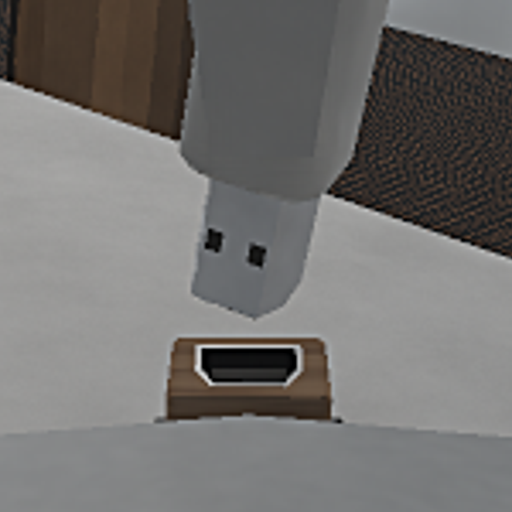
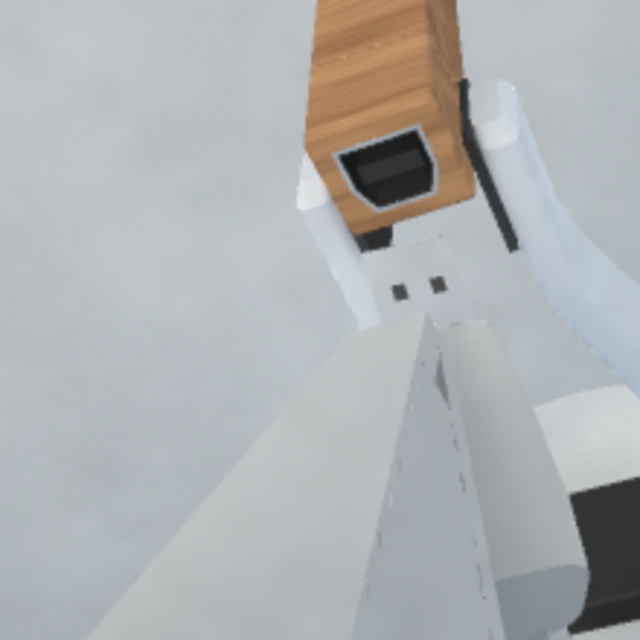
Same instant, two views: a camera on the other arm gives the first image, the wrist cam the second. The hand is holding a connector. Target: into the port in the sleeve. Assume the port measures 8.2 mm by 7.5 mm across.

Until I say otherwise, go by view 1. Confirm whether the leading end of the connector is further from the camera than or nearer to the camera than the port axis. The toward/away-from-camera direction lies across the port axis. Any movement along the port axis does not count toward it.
nearer

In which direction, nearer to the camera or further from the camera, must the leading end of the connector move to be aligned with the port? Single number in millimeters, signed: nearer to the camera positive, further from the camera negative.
-5

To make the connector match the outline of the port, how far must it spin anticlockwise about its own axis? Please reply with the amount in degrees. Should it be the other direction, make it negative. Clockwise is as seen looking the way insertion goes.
20

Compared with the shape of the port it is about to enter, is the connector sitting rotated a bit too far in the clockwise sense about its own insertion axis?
Yes

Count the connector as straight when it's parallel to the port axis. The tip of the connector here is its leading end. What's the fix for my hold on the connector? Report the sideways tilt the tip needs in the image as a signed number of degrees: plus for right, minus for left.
10°

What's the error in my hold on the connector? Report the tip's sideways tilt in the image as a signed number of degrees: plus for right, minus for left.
-10°

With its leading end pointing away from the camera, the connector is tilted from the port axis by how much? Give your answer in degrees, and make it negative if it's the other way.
12

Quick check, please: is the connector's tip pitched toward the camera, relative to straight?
No
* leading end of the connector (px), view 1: (239, 288)
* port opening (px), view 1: (248, 365)
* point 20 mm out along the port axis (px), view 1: (249, 139)
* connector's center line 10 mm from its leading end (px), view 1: (261, 180)
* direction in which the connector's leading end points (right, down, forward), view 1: [-0.17, 0.84, 0.52]
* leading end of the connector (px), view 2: (404, 269)
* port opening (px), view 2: (391, 171)
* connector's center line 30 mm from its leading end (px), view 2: (499, 553)
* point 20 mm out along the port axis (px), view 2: (392, 312)
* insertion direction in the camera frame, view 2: [-0.01, -0.62, 0.78]
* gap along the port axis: 9 mm
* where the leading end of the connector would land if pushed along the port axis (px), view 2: (402, 210)
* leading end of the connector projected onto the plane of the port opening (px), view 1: (239, 390)

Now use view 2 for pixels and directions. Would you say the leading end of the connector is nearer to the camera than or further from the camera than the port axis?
further

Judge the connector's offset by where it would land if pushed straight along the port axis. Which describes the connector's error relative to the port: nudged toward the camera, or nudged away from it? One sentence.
It's nudged away from the camera.
